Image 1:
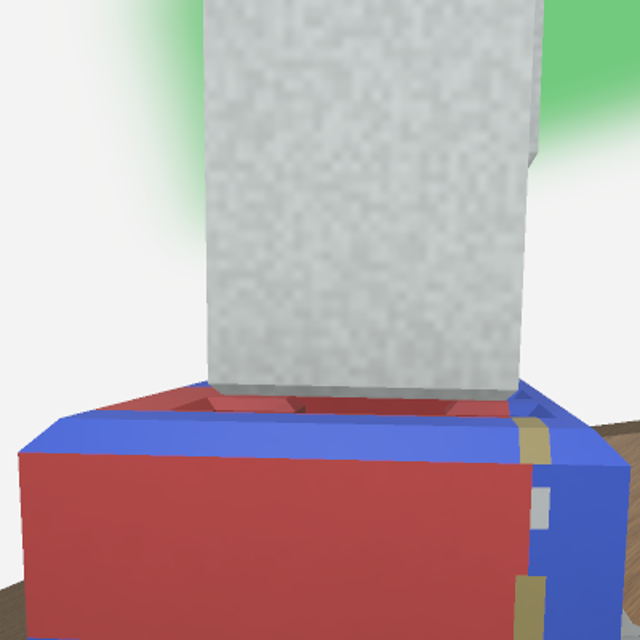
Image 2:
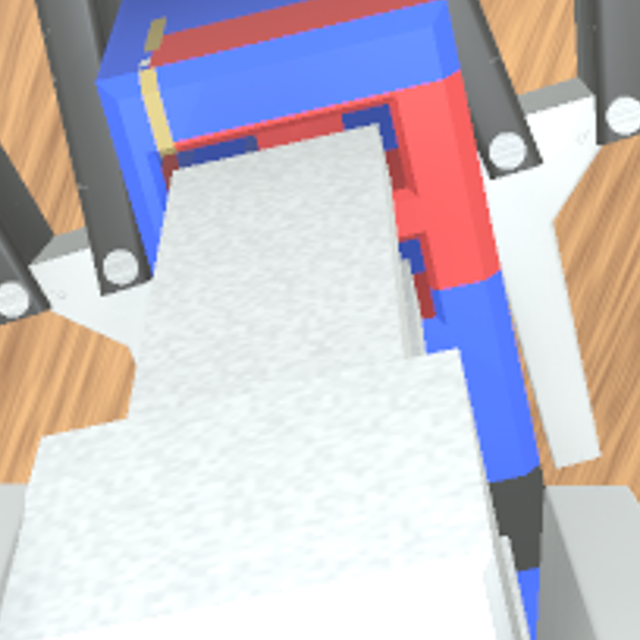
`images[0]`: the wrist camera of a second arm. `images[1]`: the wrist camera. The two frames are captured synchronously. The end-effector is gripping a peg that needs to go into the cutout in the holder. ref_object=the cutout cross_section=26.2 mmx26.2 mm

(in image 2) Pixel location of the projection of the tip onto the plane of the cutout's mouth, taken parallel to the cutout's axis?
(299, 236)
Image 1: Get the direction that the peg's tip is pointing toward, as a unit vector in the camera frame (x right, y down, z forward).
[-0.02, 0.99, 0.17]
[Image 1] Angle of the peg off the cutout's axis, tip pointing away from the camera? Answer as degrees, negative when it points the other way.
0
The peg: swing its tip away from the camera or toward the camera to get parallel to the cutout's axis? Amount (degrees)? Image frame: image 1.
0 deg
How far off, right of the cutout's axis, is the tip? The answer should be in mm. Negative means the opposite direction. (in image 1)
-0.1
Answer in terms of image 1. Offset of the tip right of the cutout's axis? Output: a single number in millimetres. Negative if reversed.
-0.1
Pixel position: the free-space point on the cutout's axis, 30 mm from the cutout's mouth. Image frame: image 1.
(377, 30)
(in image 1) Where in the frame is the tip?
(372, 387)
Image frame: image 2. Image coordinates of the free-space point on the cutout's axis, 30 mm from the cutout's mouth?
(300, 357)
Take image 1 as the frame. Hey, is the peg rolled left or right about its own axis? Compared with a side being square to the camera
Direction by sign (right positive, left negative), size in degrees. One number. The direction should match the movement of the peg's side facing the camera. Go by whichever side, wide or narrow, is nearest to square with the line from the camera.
-4
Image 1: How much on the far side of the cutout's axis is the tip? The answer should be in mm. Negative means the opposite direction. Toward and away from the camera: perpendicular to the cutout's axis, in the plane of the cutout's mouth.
-0.6
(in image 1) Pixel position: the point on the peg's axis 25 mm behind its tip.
(377, 80)
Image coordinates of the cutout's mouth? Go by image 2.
(300, 241)
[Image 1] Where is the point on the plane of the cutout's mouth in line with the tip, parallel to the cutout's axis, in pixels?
(371, 398)
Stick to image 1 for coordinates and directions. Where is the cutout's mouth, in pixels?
(372, 398)
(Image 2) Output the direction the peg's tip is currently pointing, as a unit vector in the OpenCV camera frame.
[0.01, -0.46, 0.89]
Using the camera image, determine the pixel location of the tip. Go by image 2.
(299, 240)
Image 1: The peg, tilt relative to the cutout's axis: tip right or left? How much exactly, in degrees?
0 deg
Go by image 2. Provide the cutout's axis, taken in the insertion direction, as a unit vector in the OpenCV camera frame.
[0.01, -0.46, 0.89]
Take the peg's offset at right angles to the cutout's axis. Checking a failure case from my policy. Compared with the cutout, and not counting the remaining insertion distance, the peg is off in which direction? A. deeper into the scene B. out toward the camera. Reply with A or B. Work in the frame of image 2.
B
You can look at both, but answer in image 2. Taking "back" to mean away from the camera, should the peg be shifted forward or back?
back
